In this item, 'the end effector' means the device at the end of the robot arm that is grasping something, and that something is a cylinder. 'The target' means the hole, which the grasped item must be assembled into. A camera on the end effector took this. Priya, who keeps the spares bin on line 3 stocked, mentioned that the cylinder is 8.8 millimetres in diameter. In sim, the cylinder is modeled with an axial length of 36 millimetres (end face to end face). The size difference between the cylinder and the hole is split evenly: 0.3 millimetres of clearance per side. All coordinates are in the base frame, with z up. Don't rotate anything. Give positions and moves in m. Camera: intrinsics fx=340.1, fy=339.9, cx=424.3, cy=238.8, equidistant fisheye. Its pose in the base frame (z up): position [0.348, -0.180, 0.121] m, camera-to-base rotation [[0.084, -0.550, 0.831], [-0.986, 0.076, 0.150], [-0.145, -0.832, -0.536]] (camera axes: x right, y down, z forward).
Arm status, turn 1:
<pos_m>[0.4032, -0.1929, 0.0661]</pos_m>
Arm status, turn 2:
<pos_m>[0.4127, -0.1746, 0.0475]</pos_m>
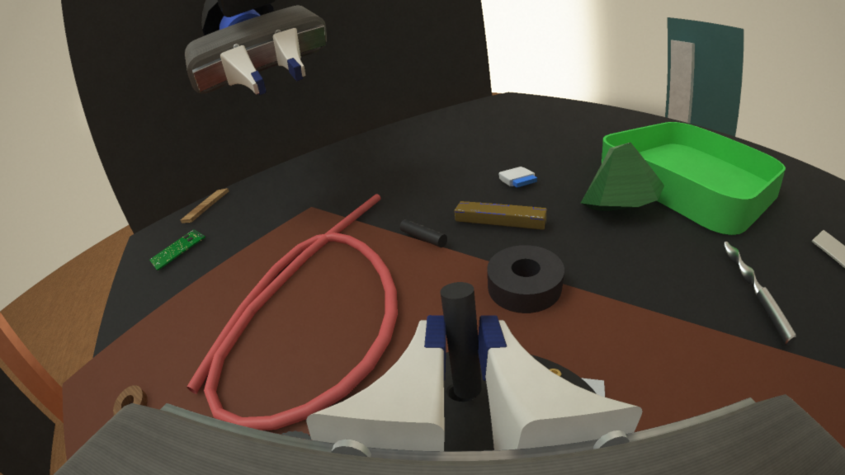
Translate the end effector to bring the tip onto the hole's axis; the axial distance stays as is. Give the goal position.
[0.4166, -0.1730, 0.0462]
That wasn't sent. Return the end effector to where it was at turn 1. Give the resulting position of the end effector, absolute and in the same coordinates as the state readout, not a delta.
[0.4032, -0.1929, 0.0661]
